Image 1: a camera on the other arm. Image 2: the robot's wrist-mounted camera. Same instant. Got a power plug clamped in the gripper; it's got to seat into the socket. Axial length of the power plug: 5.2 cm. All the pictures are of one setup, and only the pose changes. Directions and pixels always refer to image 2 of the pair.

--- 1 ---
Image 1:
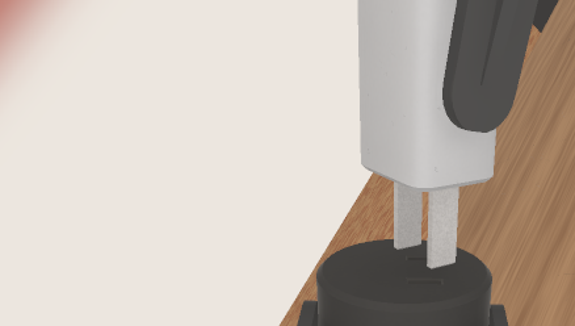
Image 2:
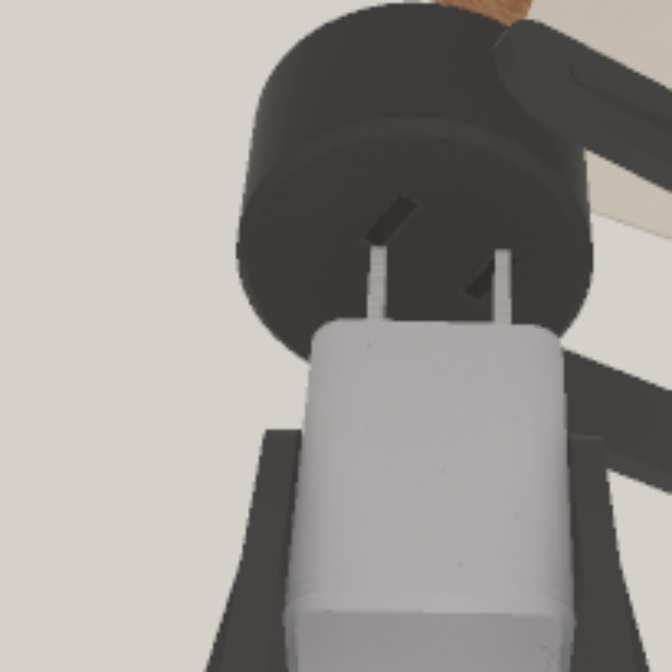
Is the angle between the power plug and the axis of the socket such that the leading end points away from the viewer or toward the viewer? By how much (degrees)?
0°
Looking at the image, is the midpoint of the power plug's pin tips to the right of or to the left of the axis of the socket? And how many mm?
0.0 mm
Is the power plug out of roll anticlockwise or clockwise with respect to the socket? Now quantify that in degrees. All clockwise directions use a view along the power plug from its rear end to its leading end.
33° anticlockwise
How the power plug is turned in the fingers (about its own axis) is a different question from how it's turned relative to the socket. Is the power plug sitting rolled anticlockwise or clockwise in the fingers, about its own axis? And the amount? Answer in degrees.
0°
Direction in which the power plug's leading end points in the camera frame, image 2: [-0.03, -0.73, 0.69]

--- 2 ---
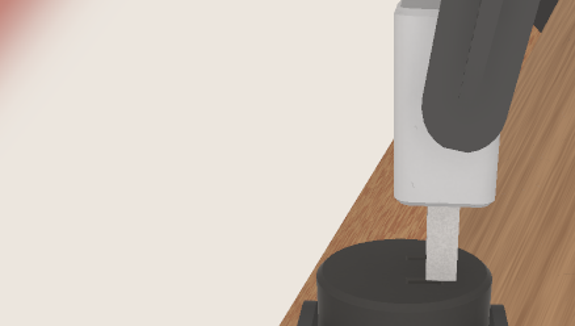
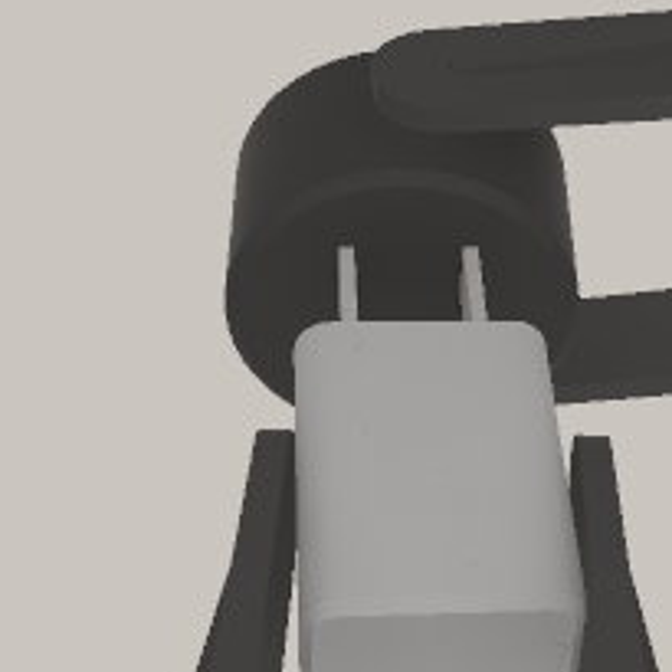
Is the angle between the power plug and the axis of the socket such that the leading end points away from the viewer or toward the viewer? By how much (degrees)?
0°
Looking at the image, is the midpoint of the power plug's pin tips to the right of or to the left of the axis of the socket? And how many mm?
0.0 mm
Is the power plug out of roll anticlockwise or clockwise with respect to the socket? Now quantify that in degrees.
2° clockwise
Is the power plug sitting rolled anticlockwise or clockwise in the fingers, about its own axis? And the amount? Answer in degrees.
2° clockwise
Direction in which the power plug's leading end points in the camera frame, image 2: [-0.11, -0.73, 0.67]
